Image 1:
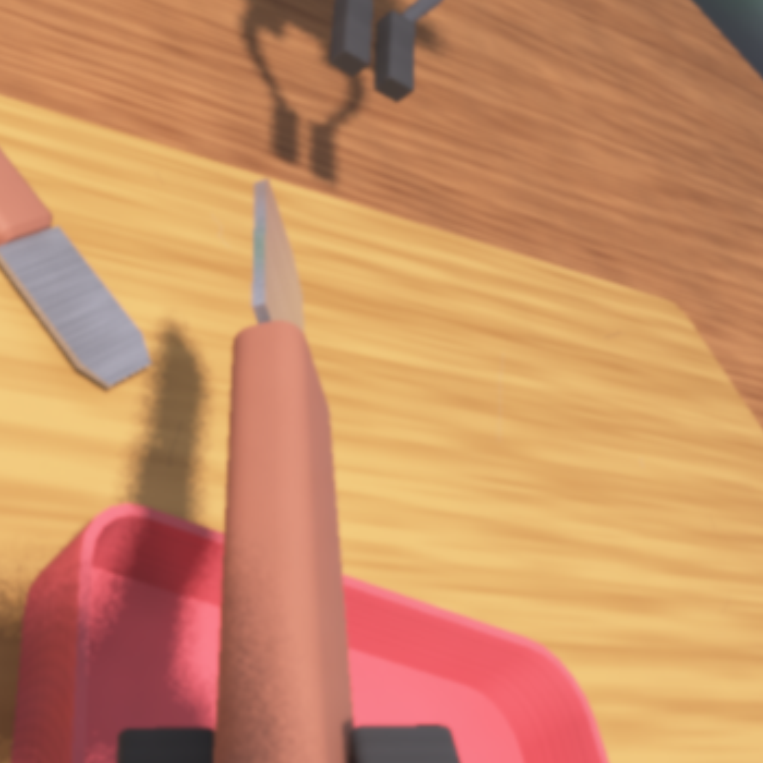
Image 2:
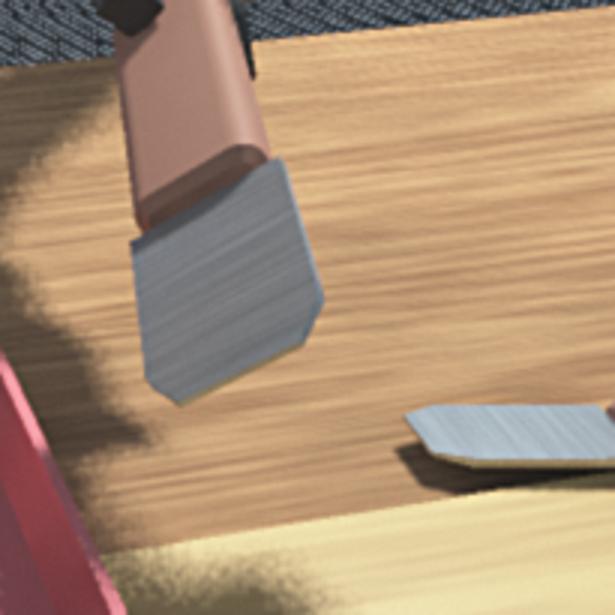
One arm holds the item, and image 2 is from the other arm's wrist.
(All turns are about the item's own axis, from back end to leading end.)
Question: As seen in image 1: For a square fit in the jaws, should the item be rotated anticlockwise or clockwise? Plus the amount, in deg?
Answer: clockwise, 15.7 degrees

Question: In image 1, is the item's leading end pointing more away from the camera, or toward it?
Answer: away

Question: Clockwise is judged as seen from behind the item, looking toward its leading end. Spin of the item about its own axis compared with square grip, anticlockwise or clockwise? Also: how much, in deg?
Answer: anticlockwise, 15.7 degrees

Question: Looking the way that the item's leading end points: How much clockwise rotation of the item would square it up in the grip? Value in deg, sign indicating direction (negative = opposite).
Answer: 15.7

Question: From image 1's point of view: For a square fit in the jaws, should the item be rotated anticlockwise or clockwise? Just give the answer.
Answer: clockwise
